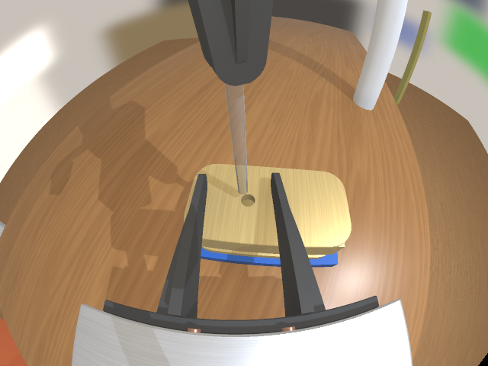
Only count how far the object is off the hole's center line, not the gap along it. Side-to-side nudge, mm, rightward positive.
3.1 mm

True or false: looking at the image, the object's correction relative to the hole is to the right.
True

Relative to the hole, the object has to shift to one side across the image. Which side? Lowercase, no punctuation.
right

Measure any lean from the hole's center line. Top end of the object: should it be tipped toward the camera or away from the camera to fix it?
away

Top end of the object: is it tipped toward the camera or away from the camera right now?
toward

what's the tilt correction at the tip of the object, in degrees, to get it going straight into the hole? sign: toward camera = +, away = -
+3.7°

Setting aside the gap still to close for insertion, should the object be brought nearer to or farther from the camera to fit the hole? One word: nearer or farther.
nearer

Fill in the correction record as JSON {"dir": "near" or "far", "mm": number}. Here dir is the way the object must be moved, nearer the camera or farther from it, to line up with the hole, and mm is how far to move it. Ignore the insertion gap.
{"dir": "near", "mm": 1.4}

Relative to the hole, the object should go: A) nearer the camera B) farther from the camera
A
